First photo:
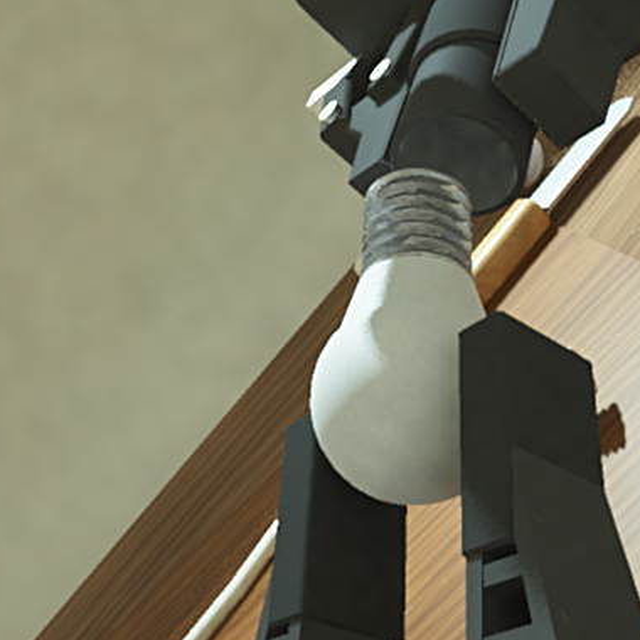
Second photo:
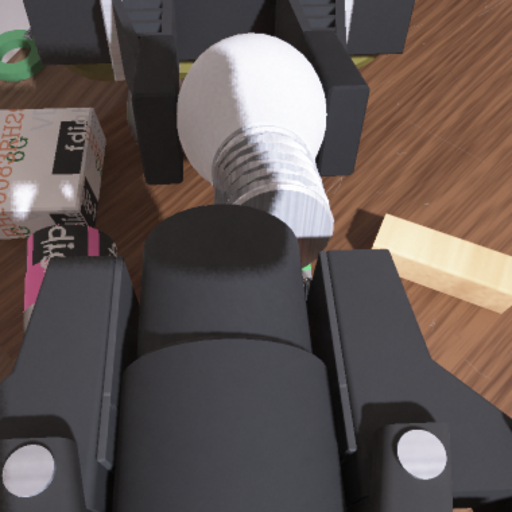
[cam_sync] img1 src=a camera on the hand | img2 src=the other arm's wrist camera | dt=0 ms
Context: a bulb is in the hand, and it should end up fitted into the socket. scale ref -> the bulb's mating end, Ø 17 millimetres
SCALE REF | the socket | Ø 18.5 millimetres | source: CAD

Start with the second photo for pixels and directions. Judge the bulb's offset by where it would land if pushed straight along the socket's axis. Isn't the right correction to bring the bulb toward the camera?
Yes

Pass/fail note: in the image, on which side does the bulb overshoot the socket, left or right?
Right

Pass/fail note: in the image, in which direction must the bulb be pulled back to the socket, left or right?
Left

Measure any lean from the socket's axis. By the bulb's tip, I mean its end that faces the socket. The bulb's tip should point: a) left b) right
a

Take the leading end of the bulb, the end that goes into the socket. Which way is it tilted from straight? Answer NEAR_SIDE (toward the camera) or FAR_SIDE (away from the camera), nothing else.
NEAR_SIDE

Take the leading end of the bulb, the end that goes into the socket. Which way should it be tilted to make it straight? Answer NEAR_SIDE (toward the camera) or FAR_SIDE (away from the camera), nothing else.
FAR_SIDE

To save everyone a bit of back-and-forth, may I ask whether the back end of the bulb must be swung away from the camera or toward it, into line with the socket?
Toward
